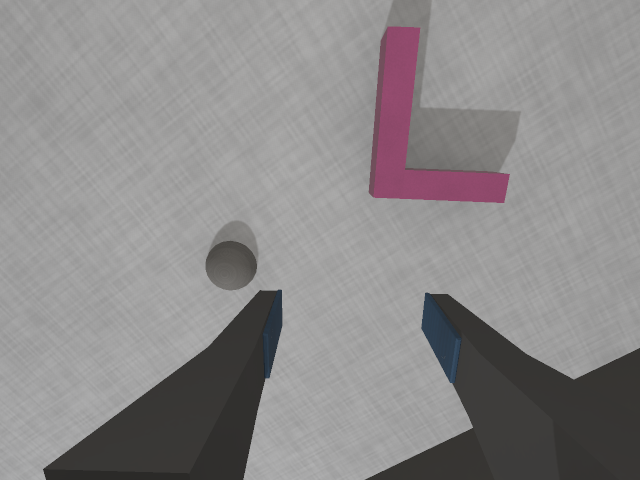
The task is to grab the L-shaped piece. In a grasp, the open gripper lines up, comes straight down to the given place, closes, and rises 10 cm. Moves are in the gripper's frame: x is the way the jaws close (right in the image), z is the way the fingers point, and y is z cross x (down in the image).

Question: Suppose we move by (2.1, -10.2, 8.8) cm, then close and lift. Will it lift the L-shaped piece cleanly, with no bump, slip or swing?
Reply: Yes

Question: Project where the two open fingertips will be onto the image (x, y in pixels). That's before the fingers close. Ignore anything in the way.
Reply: (341, 50) and (435, 51)

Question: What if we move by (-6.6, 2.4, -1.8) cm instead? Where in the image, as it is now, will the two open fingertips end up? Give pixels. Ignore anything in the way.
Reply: (64, 399) and (217, 403)

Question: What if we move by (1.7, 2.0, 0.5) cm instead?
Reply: (331, 349) and (460, 352)

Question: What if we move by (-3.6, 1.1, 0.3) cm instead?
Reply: (185, 328) and (318, 331)

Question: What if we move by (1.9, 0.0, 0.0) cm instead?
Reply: (338, 309) and (480, 312)
